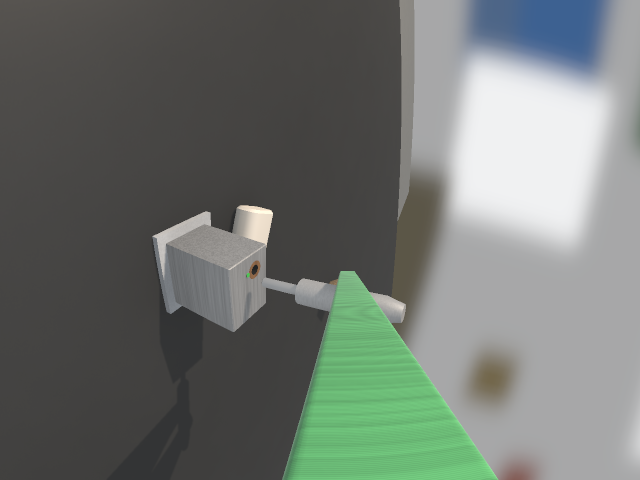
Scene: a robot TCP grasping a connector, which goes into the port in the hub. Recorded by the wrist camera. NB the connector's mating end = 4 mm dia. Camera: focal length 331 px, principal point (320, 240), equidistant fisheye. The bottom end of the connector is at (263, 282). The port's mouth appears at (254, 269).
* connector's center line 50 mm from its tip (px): (380, 308)
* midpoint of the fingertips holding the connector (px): (346, 293)
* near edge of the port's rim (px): (252, 268)
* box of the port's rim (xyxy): [251, 264, 257, 274]
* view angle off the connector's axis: 57°
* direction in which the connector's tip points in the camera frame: [-0.89, -0.14, 0.43]
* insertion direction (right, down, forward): [-0.90, -0.26, 0.36]
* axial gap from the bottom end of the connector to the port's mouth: 6.3 mm
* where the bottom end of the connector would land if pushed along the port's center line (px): (251, 277)
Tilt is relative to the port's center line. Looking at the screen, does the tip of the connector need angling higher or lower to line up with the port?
Higher
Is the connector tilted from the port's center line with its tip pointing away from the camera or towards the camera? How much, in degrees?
away, 6°
